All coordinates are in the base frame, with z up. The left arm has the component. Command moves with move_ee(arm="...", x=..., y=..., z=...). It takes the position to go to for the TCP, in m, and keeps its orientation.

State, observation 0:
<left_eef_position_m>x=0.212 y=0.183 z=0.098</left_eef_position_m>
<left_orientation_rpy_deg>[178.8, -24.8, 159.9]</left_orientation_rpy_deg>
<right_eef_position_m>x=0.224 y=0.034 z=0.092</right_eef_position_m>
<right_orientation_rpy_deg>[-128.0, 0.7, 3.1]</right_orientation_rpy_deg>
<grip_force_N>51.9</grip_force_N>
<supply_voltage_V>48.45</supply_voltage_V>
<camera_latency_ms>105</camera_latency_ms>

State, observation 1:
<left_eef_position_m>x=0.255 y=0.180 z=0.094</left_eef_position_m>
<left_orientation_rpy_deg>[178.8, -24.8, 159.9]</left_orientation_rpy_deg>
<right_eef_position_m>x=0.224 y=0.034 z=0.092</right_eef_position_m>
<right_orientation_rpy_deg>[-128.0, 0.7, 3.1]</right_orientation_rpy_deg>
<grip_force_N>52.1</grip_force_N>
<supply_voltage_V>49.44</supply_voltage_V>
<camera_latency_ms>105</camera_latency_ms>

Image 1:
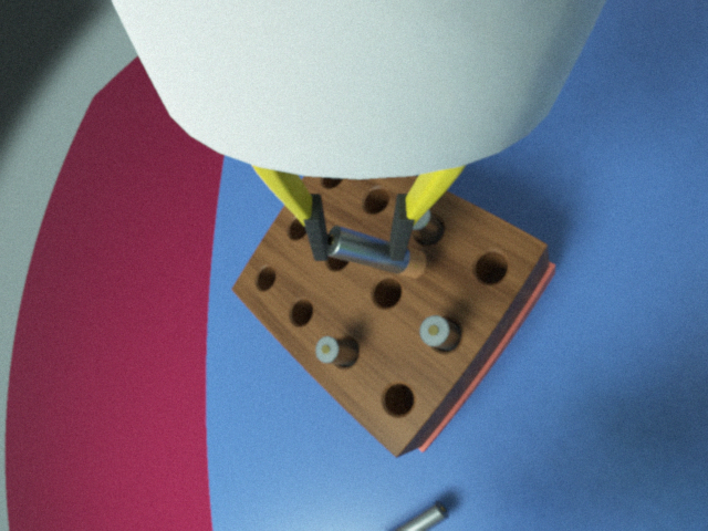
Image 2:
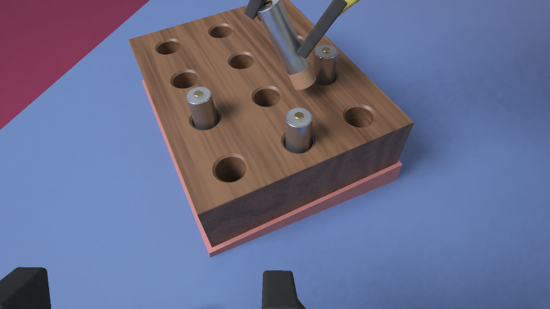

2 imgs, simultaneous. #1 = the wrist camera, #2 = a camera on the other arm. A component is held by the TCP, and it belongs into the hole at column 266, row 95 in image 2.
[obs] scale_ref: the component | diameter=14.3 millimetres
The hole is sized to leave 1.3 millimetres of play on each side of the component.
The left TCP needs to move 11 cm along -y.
move_ee(arm="left", x=0.255, y=0.070, z=0.094)
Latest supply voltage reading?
49.44 V
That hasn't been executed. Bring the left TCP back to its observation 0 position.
move_ee(arm="left", x=0.212, y=0.183, z=0.098)
